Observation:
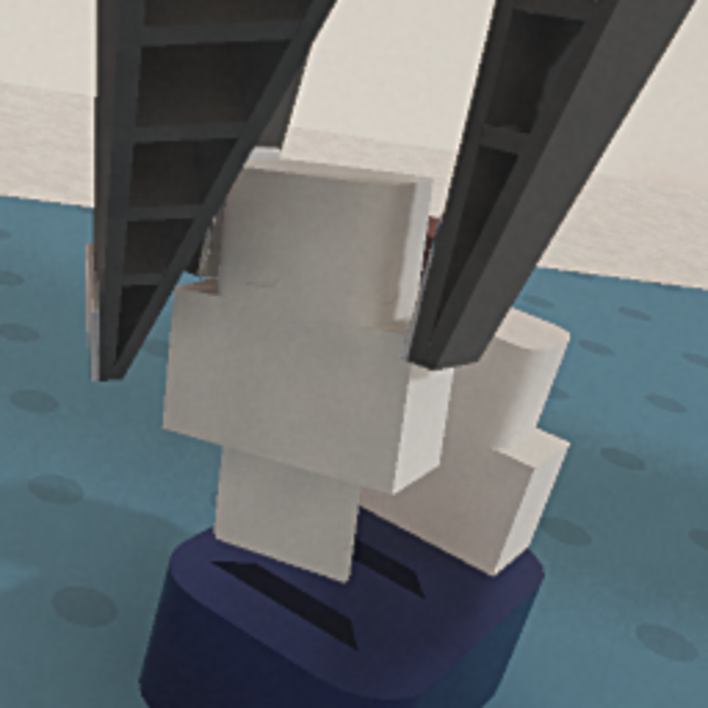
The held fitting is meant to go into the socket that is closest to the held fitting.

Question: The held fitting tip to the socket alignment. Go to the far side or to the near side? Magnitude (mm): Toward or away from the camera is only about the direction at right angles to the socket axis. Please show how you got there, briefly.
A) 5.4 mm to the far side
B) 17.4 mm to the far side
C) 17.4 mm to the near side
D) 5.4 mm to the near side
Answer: Leading end at (284, 556), socket at (291, 597)
Gap along the axis ≈ 9.5 mm
Pushed straight in, it lands at (267, 610)
Its miss has a component of 20.2 px to the near side
Scale that way ≈ 3.72 px/mm
Offset = 20.2 / 3.72 = 5.4 mm
Answer: A

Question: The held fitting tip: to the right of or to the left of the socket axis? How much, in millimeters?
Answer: 2.6 mm left

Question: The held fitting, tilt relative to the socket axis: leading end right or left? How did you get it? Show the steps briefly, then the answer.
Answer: Leading end at (284, 556)
50 mm back along its center line: (326, 201)
If it were straight, that would be at (385, 220)
The difference has a component of 63.6 px left
At about 8.03 px/mm, that's 63.6 / 8.03 = 7.9 mm
Its rear end leans asin(7.9 / 50) = 9° that way, so its leading end points right
Answer: right

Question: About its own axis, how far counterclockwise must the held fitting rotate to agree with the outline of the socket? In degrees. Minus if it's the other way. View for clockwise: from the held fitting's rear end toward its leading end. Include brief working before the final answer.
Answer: Across its leading end, its midline runs from (225, 536) to (346, 577)
Matched to the socket, that would run from (227, 535) to (345, 578)
So it's rolled about 3° counterclockwise
Answer: -3

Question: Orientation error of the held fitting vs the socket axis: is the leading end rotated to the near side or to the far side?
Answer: near side

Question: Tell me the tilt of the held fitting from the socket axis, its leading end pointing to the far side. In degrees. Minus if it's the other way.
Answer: -6

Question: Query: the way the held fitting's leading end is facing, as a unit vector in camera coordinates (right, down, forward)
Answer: [-0.06, 0.96, 0.27]

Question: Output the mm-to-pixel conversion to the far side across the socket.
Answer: 3.6
